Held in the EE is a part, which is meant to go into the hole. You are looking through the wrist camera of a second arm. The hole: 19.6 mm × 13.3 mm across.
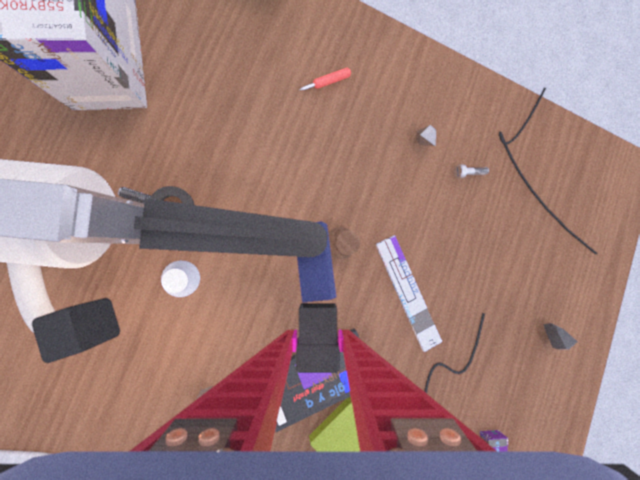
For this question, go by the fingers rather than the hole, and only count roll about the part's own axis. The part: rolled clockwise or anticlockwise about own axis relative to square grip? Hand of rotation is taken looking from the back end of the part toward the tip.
clockwise
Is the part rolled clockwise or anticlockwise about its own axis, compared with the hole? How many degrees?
clockwise, 17°
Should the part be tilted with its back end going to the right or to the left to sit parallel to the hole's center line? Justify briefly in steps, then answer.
Tip at (319, 300)
20 mm back along its center line: (315, 267)
If it were straight, that would be at (319, 267)
The difference has a component of 3.9 px to the left
At about 1.61 px/mm, that's 3.9 / 1.61 = 2.4 mm
Its back end leans asin(2.4 / 20) = 7° that way, so its tip points to the right
=> right
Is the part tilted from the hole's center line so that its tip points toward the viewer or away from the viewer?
toward
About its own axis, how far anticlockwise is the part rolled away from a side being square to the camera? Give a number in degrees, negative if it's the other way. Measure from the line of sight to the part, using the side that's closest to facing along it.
-18
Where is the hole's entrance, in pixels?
(318, 305)
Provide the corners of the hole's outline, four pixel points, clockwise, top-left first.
(302, 303), (333, 303), (334, 307), (301, 307)
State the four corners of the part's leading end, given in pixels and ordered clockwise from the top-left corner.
(302, 302), (308, 300), (336, 297), (331, 299)
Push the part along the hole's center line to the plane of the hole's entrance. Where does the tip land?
(319, 305)
